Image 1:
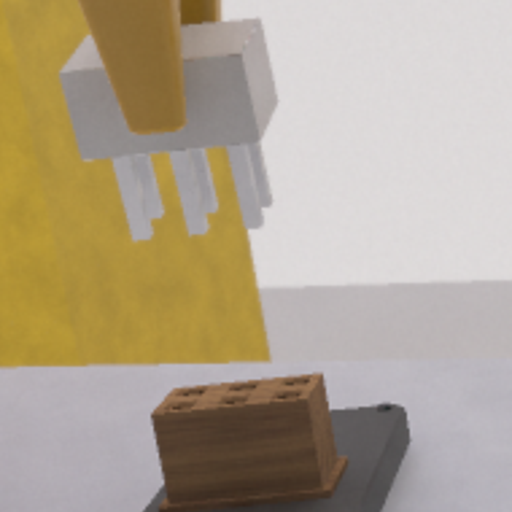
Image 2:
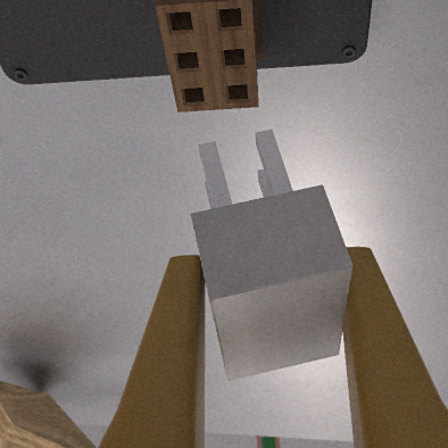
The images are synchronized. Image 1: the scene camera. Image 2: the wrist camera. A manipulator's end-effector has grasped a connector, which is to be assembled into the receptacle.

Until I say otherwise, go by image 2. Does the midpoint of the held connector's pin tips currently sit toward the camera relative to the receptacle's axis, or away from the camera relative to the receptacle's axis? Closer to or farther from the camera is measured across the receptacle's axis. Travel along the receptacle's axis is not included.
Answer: toward
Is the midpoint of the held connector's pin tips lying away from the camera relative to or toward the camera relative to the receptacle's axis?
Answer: toward
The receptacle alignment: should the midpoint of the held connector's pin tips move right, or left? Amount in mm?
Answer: left, 6.5 mm
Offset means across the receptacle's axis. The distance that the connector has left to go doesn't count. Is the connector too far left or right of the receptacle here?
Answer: right
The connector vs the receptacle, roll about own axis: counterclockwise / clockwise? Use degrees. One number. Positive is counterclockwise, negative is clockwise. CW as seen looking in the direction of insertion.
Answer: -1
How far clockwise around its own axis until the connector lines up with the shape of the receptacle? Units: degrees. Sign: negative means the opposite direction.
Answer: -1
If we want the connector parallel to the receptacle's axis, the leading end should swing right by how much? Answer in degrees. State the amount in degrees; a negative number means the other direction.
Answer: 12
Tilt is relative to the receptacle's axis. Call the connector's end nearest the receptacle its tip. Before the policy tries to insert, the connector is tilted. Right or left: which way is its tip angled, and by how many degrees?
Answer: Left, 12 degrees
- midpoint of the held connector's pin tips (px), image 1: [204, 220]
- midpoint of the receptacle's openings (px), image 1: [238, 393]
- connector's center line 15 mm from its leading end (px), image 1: [188, 154]
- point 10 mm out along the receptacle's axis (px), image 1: [230, 349]
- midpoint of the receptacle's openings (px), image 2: [211, 60]
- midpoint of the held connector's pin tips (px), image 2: [239, 179]
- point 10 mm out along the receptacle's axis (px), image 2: [211, 88]
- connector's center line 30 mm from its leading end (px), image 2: [272, 293]
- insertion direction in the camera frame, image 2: [-0.02, -0.86, 0.51]
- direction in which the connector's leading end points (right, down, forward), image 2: [-0.22, -0.83, 0.51]
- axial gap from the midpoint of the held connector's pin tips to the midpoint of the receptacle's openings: 40.1 mm
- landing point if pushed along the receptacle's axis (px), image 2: [236, 55]
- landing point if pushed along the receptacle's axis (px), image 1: [237, 400]
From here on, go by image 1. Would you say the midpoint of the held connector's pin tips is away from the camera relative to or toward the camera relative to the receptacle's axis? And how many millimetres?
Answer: toward, 6.7 mm
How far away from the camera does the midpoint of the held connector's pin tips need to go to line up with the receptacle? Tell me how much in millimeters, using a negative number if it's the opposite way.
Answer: 6.7
